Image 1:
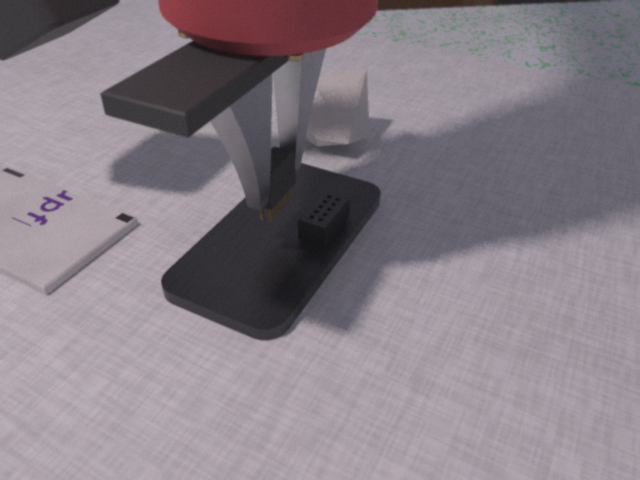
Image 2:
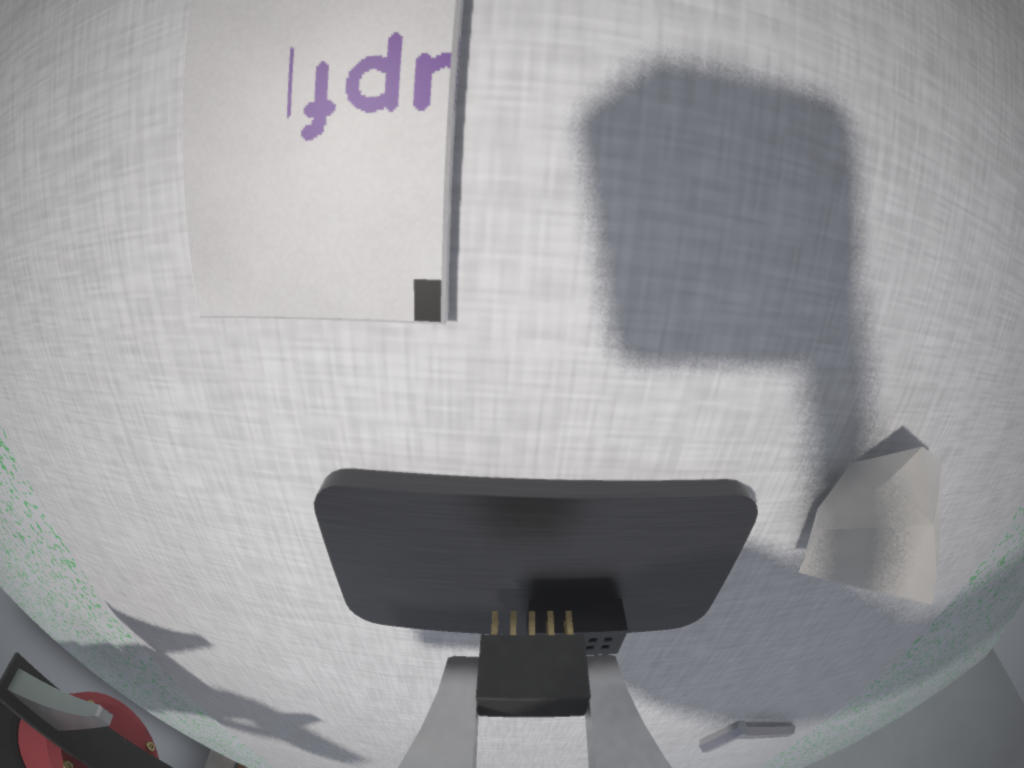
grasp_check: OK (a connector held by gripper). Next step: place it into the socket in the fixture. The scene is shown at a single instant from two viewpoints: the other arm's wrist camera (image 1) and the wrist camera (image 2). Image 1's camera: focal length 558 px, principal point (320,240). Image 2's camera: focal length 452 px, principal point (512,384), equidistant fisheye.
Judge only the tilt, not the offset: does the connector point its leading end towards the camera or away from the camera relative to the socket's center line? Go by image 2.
Away

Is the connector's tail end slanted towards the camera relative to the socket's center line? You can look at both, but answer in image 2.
Yes

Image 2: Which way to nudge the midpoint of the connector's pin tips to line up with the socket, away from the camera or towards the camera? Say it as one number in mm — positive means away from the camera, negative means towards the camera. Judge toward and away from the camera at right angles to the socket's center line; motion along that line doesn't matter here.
15.5

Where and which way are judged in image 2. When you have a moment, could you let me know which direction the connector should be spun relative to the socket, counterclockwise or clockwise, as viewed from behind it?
Clockwise

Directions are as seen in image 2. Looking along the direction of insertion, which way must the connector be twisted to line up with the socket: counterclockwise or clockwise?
clockwise

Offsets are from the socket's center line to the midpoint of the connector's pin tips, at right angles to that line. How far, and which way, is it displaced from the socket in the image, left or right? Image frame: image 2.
8.8 mm left

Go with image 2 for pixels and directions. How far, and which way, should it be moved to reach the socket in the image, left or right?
8.8 mm right
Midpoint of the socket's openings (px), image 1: (324,207)
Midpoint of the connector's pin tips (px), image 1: (276,209)
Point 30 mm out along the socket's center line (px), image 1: (325,135)
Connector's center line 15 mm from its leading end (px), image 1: (272,173)
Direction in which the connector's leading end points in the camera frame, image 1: [0.04, 0.78, 0.63]
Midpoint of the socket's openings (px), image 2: (576,644)
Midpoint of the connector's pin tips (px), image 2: (531,617)
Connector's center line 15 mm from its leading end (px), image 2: (532,683)
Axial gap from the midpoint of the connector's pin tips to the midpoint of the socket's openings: 1.7 mm
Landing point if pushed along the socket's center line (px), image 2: (531,611)
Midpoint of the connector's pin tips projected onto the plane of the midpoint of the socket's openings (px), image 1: (276,212)

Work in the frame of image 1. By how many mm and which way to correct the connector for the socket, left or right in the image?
17.6 mm right

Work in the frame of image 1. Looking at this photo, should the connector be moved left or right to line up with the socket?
It should be moved right.
